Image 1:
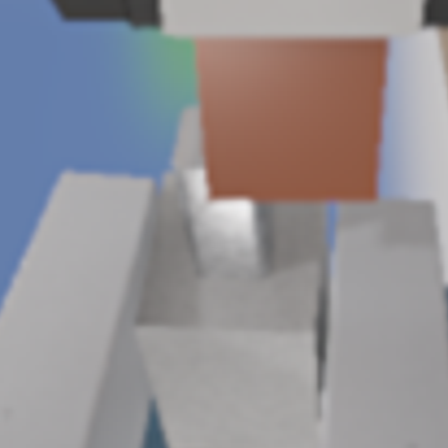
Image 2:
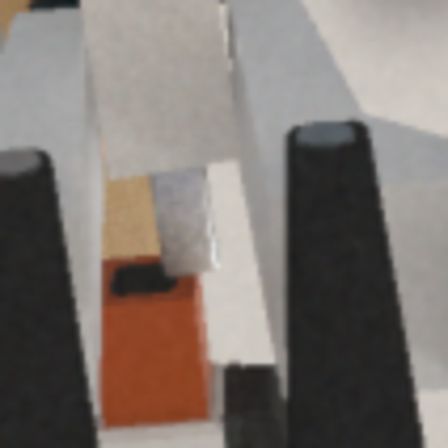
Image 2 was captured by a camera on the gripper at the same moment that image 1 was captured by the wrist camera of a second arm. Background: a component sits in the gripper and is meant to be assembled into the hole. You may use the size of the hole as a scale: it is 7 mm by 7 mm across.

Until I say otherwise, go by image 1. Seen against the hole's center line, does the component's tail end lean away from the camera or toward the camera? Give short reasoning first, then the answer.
Tip at [219, 136]
30 mm back along its center line: [250, 354]
If it were straight, that would be at [234, 380]
The difference has a component of 23.9 px away from the camera
At about 9.2 px/mm, that's 23.9 / 9.2 = 2.6 mm
Its tail end leans asin(2.6 / 30) = 5° that way, so its tip points toward the camera
So: Away
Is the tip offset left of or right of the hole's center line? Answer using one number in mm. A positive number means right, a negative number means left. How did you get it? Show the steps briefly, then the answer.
Tip at [219, 136], hole at [291, 144]
Gap along the axis ≈ 0.5 mm
Pushed straight in, it lands at [218, 130]
Its miss has a component of 72.6 px left
Scale that way ≈ 14.23 px/mm
Offset = 72.6 / 14.23 = 5.1 mm
So: -5.1
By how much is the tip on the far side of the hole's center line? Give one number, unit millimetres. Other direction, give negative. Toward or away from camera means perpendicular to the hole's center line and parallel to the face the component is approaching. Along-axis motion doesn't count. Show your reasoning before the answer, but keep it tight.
Image 1: tip at [219, 136], hole at [291, 144]
Image 2: tip at [192, 264], hole at [144, 278]
Let g be the gap along the axis, d the offset away from image 1's camera, and s the offset to the right in image 1
s ≈ -5.1 mm
In image 1 it looks -0.6 mm out along the axis: 0.72 g - 0.69 d - 0.03 s = -0.6
In image 2 it looks 0.8 mm out along the axis: 0.89 g + 0.44 d + 0.07 s = 0.8
Solving: g = 0.5 mm, d = 1.6 mm
So: 1.6
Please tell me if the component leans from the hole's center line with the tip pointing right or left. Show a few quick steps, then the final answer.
Tip at [219, 136]
30 mm back along its center line: [250, 354]
If it were straight, that would be at [234, 380]
The difference has a component of 16.9 px right
At about 11.07 px/mm, that's 16.9 / 11.07 = 1.5 mm
Its tail end leans asin(1.5 / 30) = 3° that way, so its tip points left
So: Left
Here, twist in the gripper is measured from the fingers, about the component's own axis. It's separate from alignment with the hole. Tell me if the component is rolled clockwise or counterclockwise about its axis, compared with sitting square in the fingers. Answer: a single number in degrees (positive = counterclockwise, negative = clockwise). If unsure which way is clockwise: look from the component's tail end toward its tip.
0
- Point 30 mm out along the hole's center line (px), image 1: [291, 389]
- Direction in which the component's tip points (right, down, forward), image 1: [-0.05, -0.65, -0.76]
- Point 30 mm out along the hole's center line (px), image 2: [113, 17]
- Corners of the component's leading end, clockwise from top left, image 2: [163, 259], [218, 250], [221, 270], [164, 279]
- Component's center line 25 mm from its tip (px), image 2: [158, 45]
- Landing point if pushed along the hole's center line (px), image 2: [192, 268]
